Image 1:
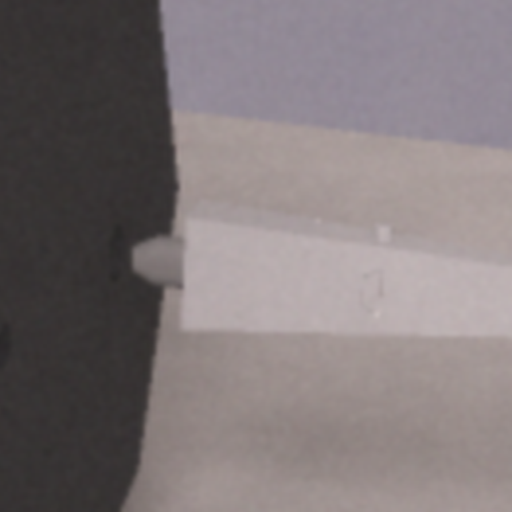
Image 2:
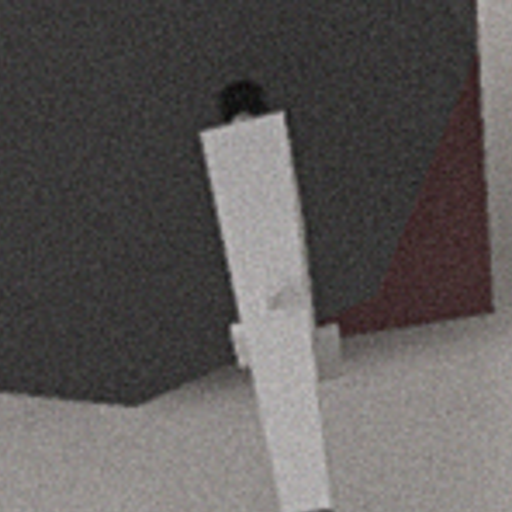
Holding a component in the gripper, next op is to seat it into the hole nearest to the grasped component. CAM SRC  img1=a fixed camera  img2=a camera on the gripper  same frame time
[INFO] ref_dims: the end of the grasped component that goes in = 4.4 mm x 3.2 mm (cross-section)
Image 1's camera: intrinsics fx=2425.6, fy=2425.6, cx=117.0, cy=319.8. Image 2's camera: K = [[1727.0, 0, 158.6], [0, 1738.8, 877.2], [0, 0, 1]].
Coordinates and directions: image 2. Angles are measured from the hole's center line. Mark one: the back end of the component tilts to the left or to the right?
right
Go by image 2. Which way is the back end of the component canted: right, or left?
It's canted right.
